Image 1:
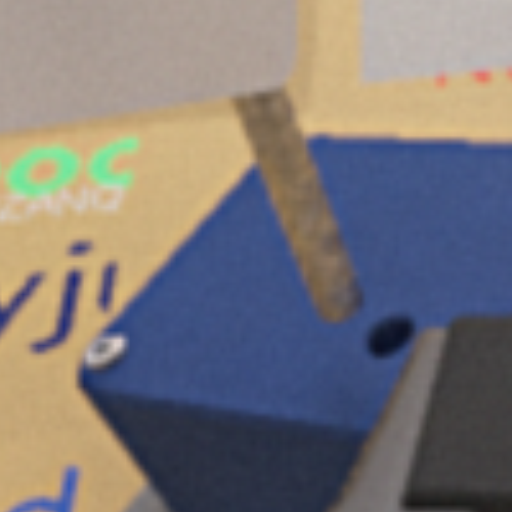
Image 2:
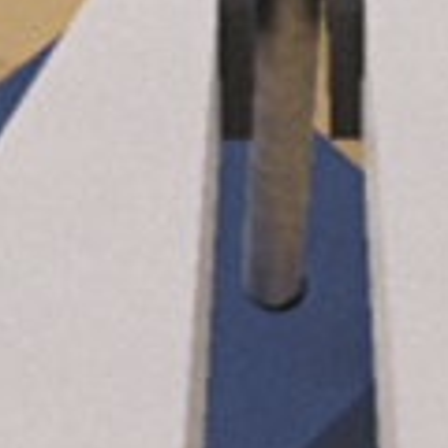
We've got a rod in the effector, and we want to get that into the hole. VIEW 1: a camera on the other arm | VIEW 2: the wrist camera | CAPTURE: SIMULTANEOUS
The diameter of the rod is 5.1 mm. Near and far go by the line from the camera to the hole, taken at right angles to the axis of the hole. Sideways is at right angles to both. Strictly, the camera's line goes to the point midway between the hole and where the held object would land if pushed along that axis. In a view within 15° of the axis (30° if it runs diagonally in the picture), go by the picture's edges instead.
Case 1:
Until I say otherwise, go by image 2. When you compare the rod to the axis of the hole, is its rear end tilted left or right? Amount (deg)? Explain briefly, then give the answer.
Tip at (271, 282)
30 mm back along its center line: (285, 66)
If it were straight, that would be at (269, 98)
The difference has a component of 16.8 px right
At about 12.83 px/mm, that's 16.8 / 12.83 = 1.3 mm
Its rear end leans asin(1.3 / 30) = 2° that way, so its tip points left
Final answer: right, 2°
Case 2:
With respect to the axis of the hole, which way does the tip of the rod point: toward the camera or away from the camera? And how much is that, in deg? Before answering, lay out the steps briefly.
If it were straight, the rod would be seen about 27° from end-on
It's seen about 33° from end-on
Its rear end leans 33 - 27 = 6° away from the camera, so its tip points toward the camera
Final answer: toward, 6°
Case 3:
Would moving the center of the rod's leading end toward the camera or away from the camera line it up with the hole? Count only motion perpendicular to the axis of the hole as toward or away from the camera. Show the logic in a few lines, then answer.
Image 2: tip at (271, 282), hole at (278, 282)
Image 1: tip at (342, 308), hole at (388, 336)
Let g be the gap along the axis, d the offset away from image 2's camera, and s the offset to the right in image 2
s ≈ -0.6 mm
In image 2 it looks 0.0 mm out along the axis: 0.46 g + 0.89 d = 0.0
In image 1 it looks 5.0 mm out along the axis: 0.79 g - 0.03 d - 0.61 s = 5.0
Solving: g = 5.8 mm, d = -3.0 mm
Final answer: away
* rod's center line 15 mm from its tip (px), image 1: (299, 199)
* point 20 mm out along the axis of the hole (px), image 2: (277, 169)
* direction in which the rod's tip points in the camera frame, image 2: [-0.04, 0.75, 0.66]
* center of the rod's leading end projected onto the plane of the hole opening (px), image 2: (272, 312)
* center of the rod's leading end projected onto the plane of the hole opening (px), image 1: (362, 345)
